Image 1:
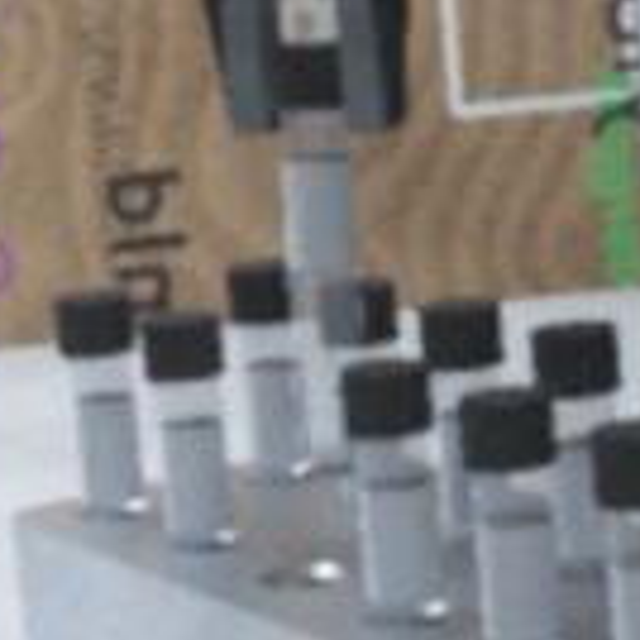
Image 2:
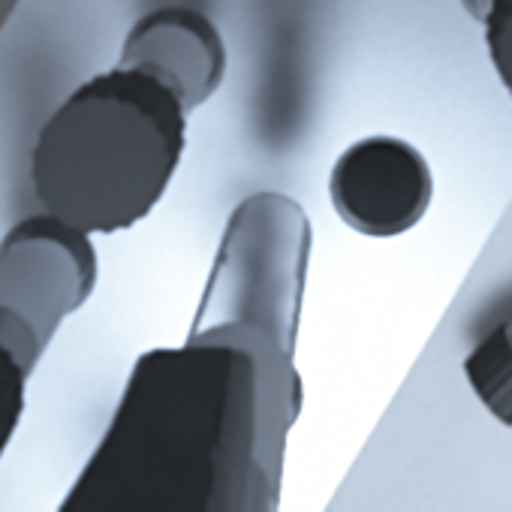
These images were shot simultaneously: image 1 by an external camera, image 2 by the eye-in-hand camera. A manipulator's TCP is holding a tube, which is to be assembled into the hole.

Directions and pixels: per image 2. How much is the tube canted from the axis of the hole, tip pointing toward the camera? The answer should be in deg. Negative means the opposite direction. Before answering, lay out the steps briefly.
If it were straight, the tube would be seen about 25° from end-on
It's seen about 22° from end-on
Its back end leans 25 - 22 = 3° toward the camera, so its tip points away from the camera
Final answer: -3
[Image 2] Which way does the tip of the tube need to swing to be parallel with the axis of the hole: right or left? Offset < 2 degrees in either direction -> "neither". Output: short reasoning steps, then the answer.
Tip at [269, 235]
20 mm back along its center line: [250, 309]
If it were straight, that would be at [252, 319]
The difference has a component of 2.2 px left
At about 9.31 px/mm, that's 2.2 / 9.31 = 0.2 mm
Its back end leans asin(0.2 / 20) = 1° that way, so its tip points right
Final answer: neither
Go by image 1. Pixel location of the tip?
[332, 470]
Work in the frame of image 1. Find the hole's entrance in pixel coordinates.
[299, 577]
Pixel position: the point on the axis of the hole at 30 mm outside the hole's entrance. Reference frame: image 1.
[281, 398]
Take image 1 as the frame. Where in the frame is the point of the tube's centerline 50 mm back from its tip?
[319, 173]
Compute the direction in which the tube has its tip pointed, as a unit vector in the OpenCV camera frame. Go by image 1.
[0.04, 0.98, 0.21]
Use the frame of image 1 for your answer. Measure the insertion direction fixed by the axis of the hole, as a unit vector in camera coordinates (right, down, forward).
[0.09, 0.98, 0.19]
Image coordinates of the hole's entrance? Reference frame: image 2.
[381, 186]
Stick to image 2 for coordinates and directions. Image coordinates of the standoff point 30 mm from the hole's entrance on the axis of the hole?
[386, 294]
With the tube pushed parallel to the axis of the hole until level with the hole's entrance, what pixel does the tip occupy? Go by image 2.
[278, 189]
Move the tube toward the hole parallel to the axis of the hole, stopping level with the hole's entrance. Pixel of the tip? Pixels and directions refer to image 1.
[340, 554]
